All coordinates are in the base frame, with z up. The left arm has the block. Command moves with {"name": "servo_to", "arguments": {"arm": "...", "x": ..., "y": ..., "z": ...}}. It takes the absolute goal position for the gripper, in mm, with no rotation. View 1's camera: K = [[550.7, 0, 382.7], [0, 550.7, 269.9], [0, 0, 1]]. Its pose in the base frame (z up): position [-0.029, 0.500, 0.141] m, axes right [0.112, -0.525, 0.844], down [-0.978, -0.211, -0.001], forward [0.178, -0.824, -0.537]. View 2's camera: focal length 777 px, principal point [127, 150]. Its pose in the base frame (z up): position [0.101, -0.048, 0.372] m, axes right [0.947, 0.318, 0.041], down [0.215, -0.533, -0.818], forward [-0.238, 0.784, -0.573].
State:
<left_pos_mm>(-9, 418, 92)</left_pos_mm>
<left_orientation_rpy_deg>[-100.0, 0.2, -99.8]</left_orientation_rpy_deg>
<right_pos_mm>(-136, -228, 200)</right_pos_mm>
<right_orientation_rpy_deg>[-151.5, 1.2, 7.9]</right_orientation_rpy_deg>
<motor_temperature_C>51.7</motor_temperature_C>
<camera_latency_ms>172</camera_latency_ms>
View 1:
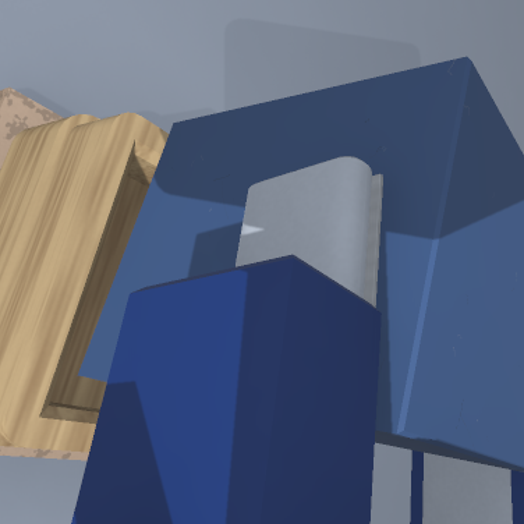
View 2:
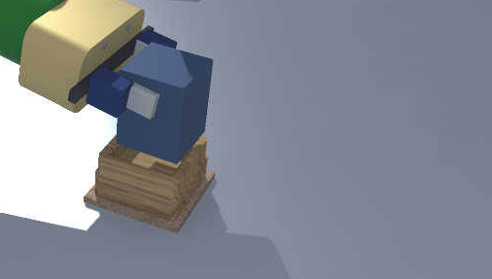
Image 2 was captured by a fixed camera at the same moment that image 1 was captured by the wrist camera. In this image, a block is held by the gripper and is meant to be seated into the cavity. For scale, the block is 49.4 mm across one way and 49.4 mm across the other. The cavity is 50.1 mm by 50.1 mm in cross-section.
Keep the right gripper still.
{"name": "servo_to", "arguments": {"arm": "right", "x": -136, "y": -228, "z": 200}}
